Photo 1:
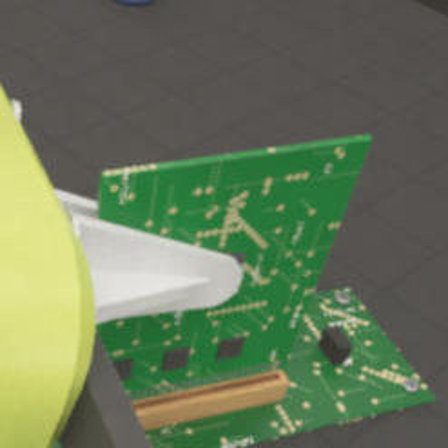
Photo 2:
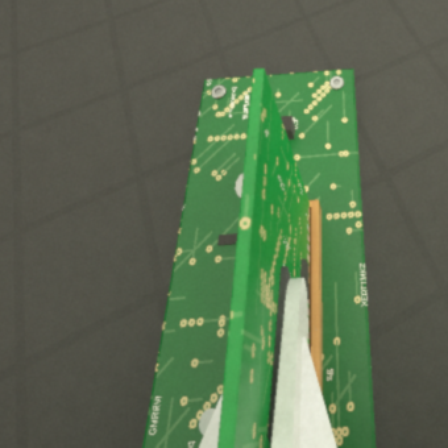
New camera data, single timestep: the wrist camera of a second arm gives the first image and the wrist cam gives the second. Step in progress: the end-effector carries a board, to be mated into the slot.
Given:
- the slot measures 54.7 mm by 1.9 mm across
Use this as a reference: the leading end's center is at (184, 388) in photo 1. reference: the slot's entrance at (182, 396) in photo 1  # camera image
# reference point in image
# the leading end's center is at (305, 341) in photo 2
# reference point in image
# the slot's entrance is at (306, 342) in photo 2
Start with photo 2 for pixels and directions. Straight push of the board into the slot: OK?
Yes. It's lined up and straight, so guide it straight in.
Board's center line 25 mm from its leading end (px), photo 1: (203, 313)
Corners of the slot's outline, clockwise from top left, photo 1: (79, 415), (276, 373), (280, 378), (82, 421)
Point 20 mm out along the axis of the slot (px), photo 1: (197, 339)
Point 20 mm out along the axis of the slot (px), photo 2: (294, 331)
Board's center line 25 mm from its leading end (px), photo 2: (288, 326)
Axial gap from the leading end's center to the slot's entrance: 3 mm
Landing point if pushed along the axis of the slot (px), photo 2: (306, 342)
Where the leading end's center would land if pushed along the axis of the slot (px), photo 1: (182, 396)
